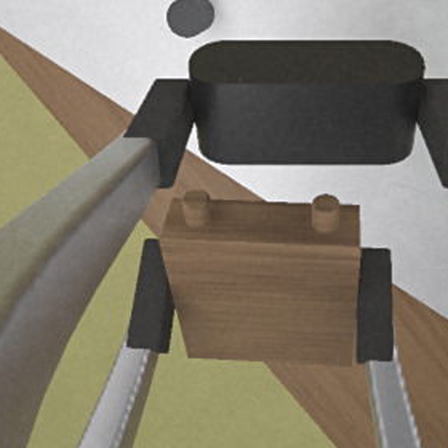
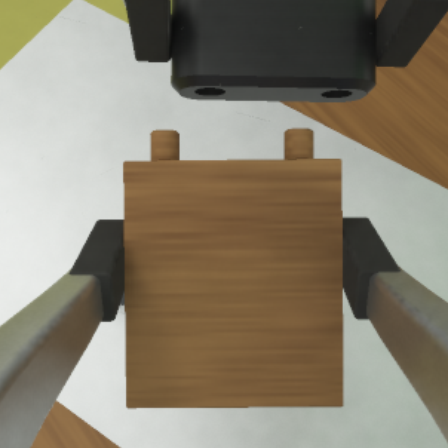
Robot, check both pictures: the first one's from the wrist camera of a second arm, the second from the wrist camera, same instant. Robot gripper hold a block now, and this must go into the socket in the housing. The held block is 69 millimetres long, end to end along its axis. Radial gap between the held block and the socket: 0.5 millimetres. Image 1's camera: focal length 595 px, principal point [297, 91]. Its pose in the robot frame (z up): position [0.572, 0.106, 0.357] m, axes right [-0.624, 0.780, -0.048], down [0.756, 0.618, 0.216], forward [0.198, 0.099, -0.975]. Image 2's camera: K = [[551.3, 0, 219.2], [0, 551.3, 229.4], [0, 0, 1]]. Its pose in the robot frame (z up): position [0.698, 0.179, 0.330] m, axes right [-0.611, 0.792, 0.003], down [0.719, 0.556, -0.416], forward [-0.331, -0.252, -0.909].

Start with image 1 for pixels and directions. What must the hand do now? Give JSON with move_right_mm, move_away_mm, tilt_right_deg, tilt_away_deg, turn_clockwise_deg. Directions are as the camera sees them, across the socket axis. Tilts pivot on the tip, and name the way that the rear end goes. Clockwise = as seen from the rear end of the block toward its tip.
{"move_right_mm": 12.1, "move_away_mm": 6.0, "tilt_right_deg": -1, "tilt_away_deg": -1, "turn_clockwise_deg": 4}
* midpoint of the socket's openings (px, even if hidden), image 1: [305, 150]
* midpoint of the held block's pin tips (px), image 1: [260, 200]
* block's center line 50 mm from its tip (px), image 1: [268, 308]
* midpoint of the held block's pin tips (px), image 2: [231, 130]
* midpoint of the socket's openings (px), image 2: [273, 93]
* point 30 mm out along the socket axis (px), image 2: [273, 203]
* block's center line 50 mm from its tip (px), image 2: [233, 324]
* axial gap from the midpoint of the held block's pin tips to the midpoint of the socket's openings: 11.7 mm
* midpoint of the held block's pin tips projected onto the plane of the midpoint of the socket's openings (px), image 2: [231, 85]
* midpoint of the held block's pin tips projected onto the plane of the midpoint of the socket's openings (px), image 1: [258, 168]
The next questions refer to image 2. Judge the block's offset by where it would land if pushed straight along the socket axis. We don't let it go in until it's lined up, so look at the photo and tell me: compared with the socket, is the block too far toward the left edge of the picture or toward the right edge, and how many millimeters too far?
Toward the left edge, 11.0 mm
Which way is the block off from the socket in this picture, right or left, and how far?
Left, 11.0 mm
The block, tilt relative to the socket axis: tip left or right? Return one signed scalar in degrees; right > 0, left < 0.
-1
